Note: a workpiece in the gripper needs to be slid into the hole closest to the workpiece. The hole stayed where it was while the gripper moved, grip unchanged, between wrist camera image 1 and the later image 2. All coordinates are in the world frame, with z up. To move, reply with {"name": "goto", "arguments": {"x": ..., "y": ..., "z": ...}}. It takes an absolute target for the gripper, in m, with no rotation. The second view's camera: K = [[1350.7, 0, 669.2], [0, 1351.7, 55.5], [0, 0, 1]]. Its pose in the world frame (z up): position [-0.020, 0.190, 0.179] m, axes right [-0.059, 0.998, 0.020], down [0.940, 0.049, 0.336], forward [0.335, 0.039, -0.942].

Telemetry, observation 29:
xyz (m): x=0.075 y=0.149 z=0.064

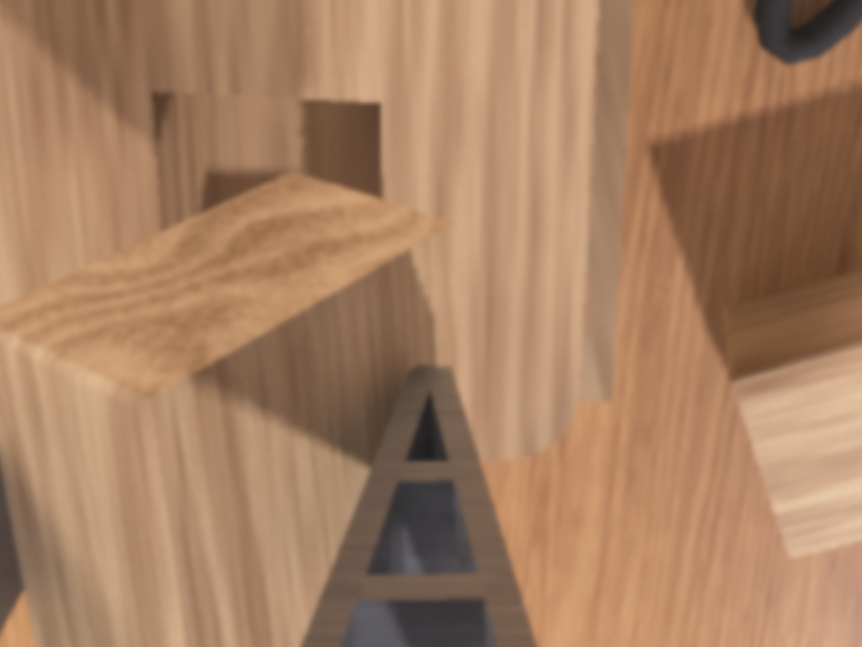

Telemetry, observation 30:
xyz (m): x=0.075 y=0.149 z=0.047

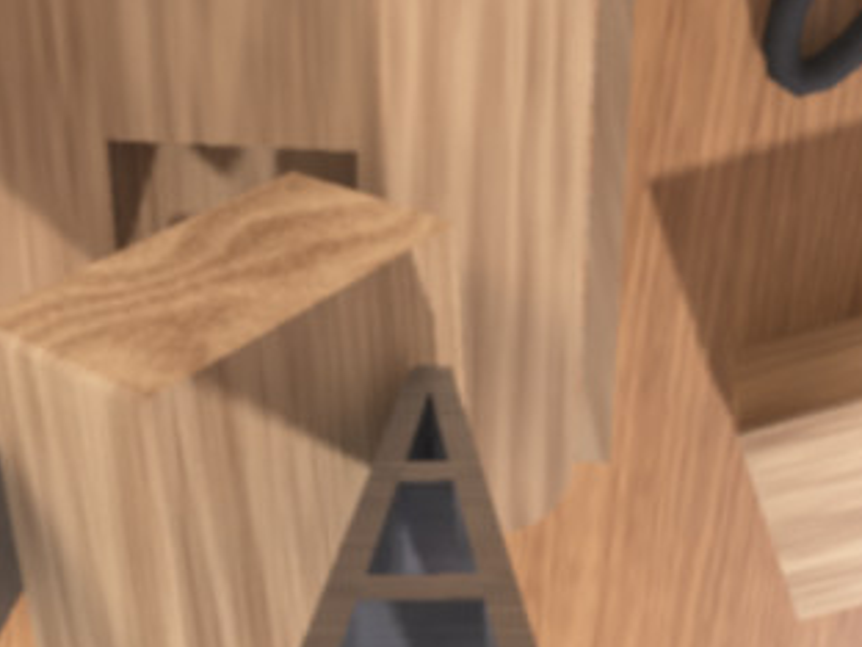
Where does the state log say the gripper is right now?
x=0.075 y=0.149 z=0.047

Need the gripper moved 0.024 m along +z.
{"name": "goto", "arguments": {"x": 0.075, "y": 0.149, "z": 0.071}}

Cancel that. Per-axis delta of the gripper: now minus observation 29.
x=0.000 y=0.000 z=-0.017

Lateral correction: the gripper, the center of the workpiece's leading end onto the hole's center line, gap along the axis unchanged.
{"name": "goto", "arguments": {"x": 0.076, "y": 0.129, "z": 0.047}}
